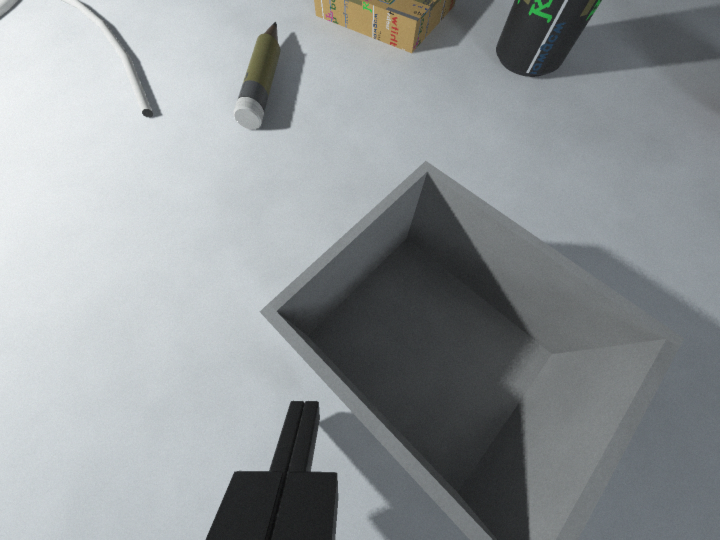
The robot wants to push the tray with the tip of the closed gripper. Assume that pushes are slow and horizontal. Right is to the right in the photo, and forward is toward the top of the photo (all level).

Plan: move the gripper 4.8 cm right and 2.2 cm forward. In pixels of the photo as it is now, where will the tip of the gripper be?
(408, 356)

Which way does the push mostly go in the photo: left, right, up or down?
right

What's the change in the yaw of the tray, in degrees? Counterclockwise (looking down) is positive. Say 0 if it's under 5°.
0

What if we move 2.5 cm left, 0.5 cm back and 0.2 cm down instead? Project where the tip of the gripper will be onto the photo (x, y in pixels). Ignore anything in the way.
(251, 420)

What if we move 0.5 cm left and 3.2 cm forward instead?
(300, 335)
